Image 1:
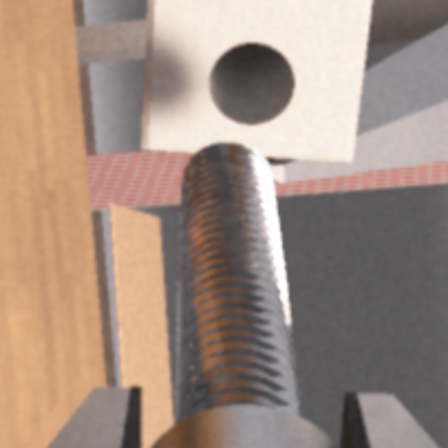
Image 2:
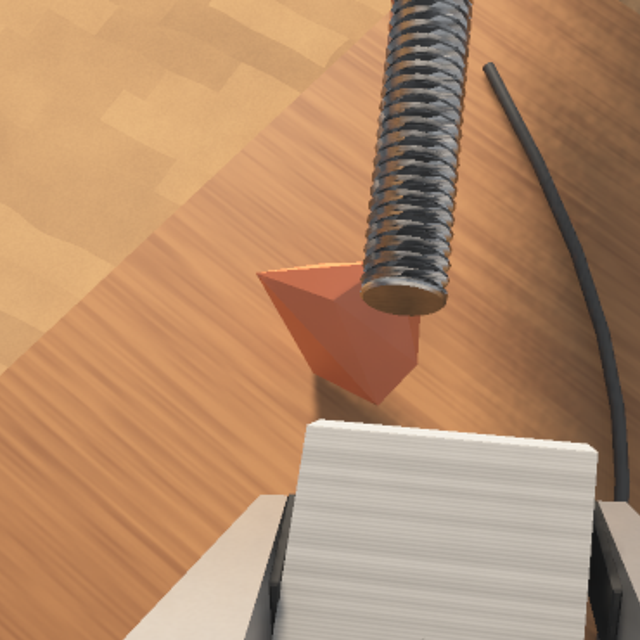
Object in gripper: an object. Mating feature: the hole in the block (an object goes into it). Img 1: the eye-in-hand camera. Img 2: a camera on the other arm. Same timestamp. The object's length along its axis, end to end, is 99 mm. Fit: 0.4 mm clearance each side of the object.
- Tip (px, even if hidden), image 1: [226, 180]
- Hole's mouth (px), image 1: [251, 84]
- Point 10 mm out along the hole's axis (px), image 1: [253, 100]
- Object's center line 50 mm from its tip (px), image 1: [233, 326]
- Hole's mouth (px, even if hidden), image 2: [426, 462]
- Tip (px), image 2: [402, 301]
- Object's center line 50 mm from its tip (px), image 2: [427, 55]
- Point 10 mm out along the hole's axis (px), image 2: [434, 403]
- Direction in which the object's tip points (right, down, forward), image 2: [-0.09, 0.96, -0.27]
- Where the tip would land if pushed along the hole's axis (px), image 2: [380, 464]
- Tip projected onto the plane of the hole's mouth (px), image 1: [225, 123]

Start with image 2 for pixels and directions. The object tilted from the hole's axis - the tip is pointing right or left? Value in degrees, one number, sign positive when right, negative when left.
+2

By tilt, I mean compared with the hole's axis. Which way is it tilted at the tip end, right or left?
right

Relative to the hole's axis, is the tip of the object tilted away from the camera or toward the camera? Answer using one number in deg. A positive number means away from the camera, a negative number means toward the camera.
+1

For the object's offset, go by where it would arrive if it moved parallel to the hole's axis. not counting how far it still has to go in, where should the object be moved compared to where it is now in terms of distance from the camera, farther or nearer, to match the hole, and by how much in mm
nearer, 5.7 mm

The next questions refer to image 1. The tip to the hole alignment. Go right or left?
Right

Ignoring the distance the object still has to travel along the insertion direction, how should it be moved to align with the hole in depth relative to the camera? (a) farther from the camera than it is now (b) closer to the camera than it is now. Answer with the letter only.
b
